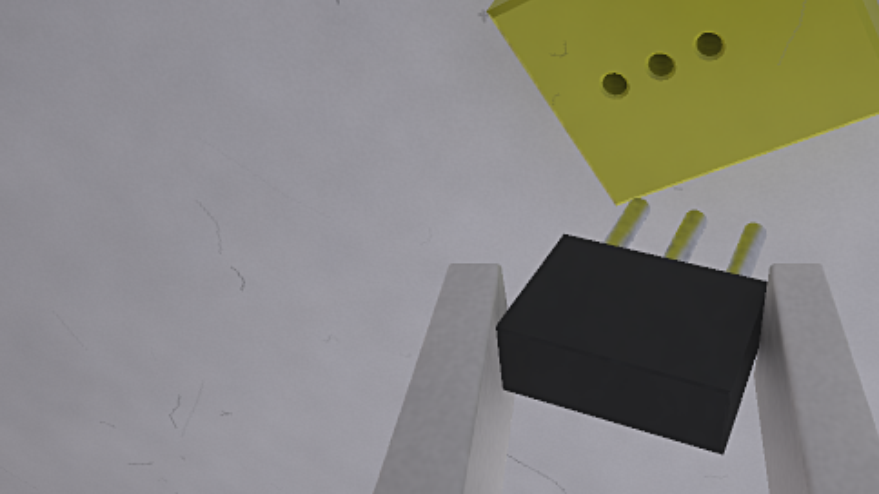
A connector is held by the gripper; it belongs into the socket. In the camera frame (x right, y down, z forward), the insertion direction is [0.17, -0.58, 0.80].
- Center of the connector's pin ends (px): (696, 219)
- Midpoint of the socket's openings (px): (660, 66)
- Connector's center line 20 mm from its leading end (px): (647, 313)
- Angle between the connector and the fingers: 21 deg
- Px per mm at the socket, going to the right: 6.8
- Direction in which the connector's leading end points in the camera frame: [0.33, -0.49, 0.81]
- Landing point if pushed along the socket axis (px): (711, 134)
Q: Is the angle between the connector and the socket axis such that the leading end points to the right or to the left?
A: Right
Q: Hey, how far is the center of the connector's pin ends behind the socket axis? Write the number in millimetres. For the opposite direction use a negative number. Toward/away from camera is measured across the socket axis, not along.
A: 9.6
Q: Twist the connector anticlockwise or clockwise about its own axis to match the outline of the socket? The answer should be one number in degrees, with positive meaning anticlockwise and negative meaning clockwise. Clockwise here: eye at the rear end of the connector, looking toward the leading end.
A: 30
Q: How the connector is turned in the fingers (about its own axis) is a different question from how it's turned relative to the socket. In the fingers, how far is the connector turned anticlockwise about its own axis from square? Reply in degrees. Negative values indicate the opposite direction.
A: -2
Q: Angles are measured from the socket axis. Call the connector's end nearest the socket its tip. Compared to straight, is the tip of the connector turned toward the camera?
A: No
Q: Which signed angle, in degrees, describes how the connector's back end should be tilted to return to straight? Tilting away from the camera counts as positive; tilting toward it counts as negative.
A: +3°
